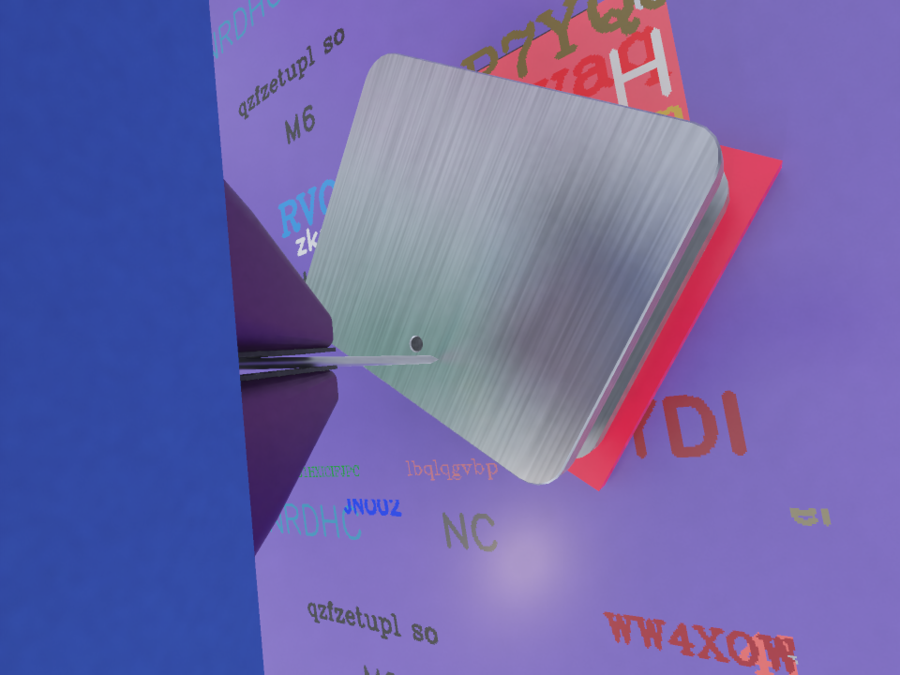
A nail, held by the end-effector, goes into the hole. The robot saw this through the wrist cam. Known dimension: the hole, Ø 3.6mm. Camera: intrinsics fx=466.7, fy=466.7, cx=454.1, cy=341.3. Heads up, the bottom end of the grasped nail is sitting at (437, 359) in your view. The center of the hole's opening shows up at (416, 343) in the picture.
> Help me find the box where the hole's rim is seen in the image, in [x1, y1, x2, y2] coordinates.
[410, 336, 421, 351]

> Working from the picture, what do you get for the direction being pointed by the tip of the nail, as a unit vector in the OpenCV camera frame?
[0.61, 0.01, 0.79]

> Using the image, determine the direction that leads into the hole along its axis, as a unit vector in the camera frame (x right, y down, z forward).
[0.54, -0.04, 0.84]

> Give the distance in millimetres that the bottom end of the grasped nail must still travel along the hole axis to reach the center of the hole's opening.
0.2 mm

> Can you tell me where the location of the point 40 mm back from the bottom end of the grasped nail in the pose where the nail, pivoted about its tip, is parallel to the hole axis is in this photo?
(296, 376)

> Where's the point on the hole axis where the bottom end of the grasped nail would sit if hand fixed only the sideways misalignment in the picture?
(415, 344)

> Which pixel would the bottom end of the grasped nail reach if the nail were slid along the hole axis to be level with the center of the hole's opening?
(438, 359)

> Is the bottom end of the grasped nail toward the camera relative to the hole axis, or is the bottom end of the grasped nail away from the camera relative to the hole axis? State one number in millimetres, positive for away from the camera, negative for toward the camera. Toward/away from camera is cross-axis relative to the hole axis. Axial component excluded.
-6.1

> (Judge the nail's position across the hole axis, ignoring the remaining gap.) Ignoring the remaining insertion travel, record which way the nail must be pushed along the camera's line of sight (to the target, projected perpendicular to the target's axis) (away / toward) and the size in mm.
Away, 6.1 mm

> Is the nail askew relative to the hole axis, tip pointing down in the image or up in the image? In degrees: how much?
Down, 3 deg

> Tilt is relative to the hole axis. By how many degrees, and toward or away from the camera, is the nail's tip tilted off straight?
4 degrees, toward the camera.
